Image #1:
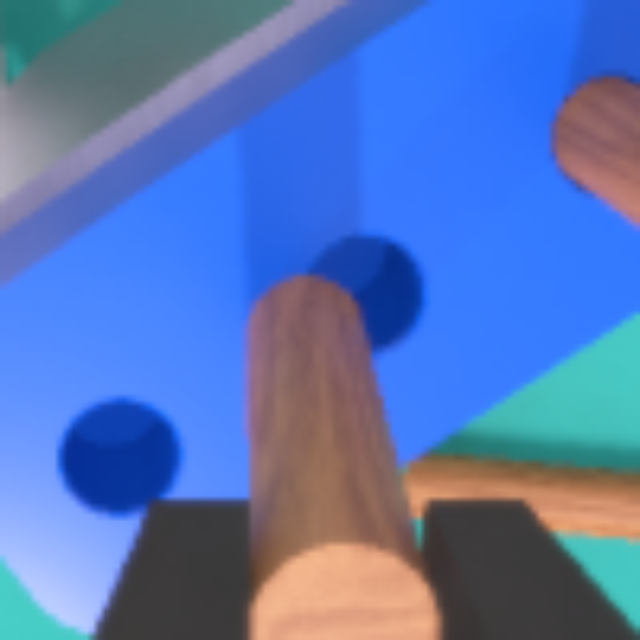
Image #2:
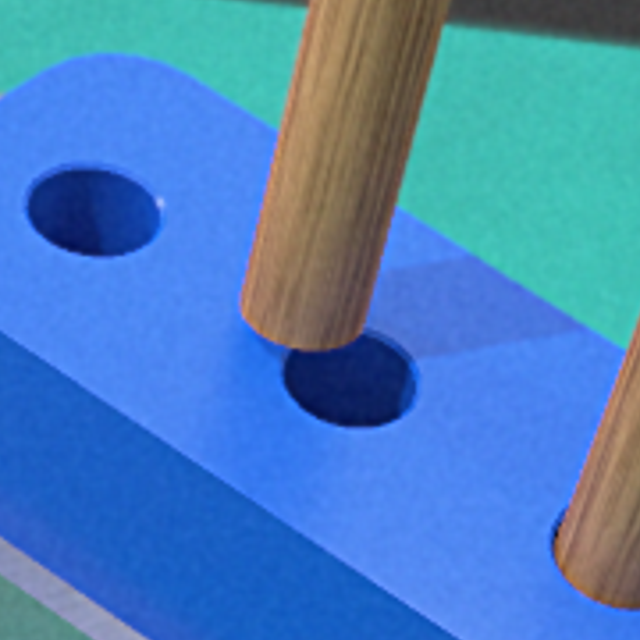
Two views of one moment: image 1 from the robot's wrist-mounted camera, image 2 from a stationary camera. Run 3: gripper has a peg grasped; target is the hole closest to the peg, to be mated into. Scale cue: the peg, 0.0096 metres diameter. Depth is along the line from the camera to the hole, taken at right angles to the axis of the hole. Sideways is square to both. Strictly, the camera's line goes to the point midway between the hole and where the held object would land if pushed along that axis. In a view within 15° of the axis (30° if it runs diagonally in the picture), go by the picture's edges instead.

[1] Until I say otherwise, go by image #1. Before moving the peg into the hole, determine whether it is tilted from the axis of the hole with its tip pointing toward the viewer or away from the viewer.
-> Away
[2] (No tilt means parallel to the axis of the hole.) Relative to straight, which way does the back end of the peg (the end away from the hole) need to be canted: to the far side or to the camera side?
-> Far side
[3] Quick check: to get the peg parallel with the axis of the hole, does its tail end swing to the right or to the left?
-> Right
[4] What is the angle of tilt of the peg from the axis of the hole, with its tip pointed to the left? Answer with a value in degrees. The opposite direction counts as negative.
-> -4
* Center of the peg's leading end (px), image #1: [305, 332]
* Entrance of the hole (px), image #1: [365, 295]
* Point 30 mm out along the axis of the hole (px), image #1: [442, 412]
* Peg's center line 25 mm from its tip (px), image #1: [317, 419]
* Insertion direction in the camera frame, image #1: [-0.12, -0.44, 0.89]
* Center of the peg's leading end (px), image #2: [302, 310]
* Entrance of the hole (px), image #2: [351, 375]
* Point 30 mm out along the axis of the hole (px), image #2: [440, 73]
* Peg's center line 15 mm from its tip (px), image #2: [343, 148]
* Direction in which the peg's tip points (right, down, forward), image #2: [-0.29, 0.85, 0.43]
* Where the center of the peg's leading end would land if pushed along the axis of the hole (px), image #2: [297, 329]
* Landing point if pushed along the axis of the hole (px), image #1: [301, 325]
